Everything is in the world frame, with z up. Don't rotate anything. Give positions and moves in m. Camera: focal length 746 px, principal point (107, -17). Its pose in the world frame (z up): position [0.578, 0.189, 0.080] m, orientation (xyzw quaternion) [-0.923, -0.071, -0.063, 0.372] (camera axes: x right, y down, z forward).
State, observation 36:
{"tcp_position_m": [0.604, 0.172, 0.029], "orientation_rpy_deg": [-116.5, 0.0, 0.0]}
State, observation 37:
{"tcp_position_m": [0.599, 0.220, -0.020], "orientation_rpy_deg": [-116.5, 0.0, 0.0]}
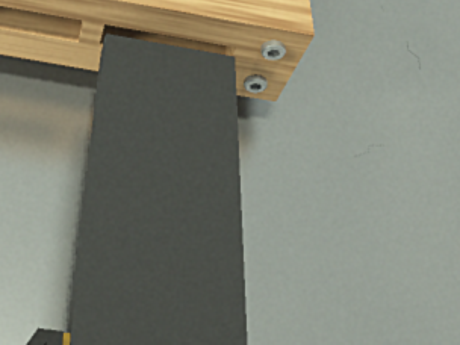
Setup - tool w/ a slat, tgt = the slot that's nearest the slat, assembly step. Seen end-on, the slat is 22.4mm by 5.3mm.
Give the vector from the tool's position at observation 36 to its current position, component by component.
[-0.005, 0.048, -0.049]

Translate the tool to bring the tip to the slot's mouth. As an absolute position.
[0.599, 0.222, -0.020]
